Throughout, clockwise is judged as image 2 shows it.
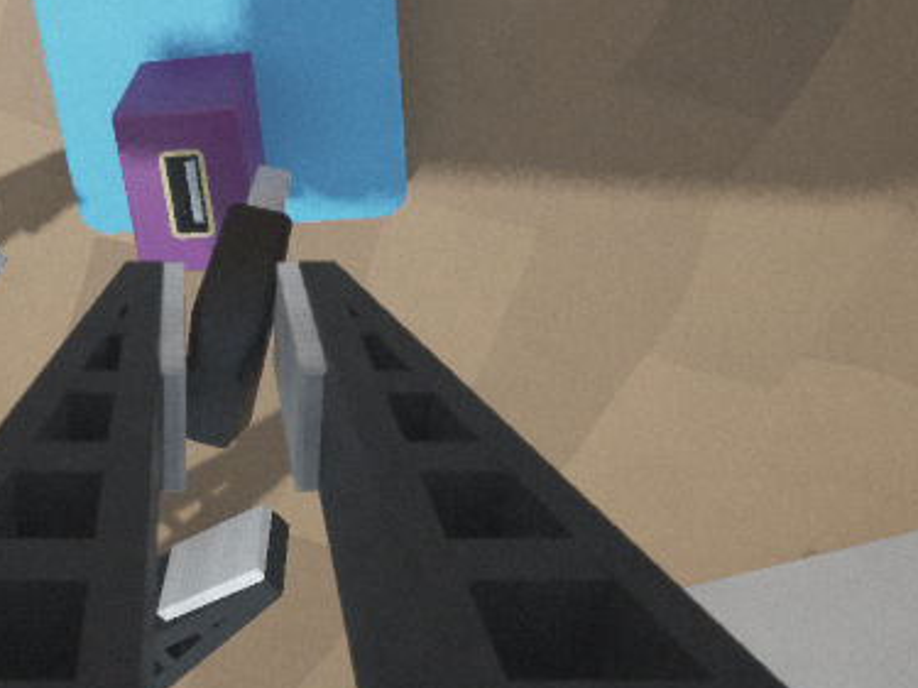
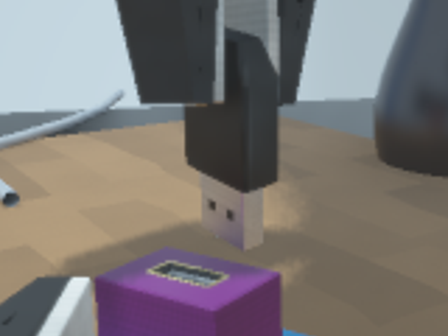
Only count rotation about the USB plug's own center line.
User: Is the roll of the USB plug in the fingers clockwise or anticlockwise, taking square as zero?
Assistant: Clockwise

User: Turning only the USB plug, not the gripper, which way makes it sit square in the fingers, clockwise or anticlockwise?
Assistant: Anticlockwise
